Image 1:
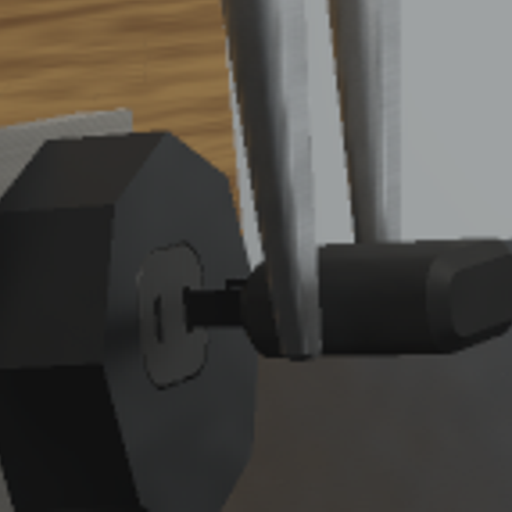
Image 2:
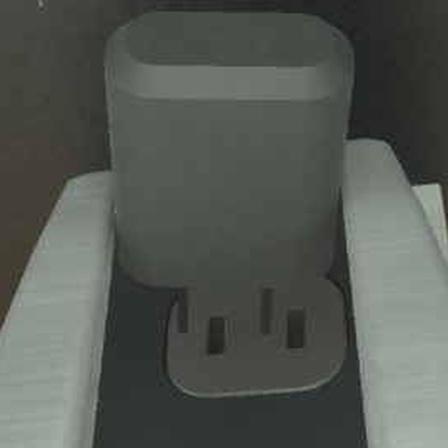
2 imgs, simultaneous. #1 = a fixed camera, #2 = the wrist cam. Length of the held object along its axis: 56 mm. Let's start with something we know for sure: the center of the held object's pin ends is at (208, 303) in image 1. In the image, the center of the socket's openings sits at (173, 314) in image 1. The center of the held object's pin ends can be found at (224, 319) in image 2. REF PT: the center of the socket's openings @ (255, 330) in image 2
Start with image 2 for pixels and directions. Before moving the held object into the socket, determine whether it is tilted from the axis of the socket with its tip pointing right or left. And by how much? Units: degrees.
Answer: Left, 10 deg
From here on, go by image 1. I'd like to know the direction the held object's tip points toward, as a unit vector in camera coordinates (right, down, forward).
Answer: [-0.86, 0.12, 0.49]
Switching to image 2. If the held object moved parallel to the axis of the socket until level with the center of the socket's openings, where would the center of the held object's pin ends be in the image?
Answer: (229, 338)
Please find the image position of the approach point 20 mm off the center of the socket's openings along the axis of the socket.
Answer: (234, 248)
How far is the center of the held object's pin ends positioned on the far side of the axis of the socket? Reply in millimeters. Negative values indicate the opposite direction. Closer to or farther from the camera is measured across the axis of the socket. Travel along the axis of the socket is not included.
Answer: -0.2
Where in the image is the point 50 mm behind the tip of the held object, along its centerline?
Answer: (229, 73)
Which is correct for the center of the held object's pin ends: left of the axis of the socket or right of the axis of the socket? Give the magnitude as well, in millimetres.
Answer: Left, 4.3 mm
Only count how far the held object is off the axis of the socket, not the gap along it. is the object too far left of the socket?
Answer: yes
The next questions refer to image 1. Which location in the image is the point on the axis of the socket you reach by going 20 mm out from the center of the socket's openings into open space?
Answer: (280, 308)
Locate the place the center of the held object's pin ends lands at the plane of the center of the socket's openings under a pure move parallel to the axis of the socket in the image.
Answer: (182, 304)
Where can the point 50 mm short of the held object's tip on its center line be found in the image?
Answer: (457, 295)
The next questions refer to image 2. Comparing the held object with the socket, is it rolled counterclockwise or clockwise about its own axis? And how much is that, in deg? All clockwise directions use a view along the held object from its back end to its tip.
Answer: Counterclockwise, 2 deg
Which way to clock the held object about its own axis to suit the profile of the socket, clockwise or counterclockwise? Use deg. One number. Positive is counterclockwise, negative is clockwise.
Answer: -2
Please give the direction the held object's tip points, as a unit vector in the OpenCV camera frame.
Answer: [-0.02, 0.76, 0.65]
